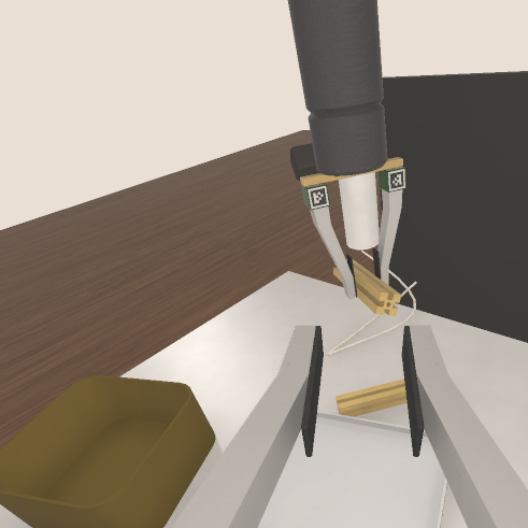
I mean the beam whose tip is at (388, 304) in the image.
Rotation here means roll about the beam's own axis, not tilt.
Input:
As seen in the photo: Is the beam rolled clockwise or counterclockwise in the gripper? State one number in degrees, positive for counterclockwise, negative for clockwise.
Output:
-22
